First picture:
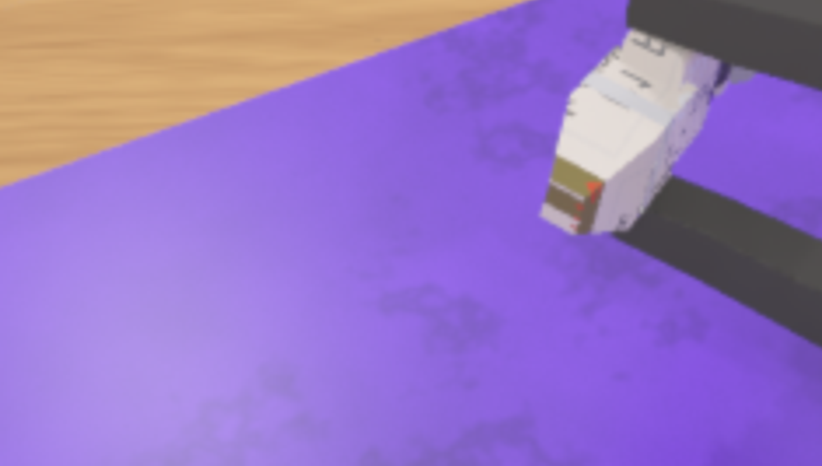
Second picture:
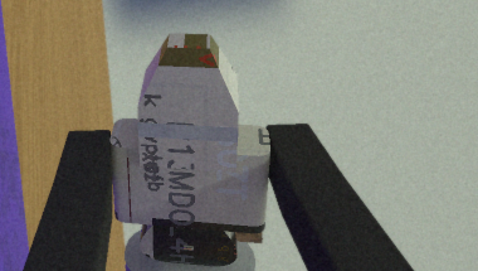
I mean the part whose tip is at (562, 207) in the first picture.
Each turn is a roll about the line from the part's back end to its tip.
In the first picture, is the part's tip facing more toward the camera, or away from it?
toward
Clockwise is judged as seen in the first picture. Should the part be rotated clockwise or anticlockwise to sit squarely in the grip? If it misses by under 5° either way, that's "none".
anticlockwise
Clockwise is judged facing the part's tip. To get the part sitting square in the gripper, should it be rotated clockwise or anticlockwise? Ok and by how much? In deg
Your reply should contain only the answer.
anticlockwise, 9°
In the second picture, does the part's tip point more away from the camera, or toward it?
toward
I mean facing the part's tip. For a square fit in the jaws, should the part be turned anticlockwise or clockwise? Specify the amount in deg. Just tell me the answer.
anticlockwise, 9°
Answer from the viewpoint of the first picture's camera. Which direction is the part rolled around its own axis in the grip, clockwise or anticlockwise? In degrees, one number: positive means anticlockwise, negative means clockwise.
-9
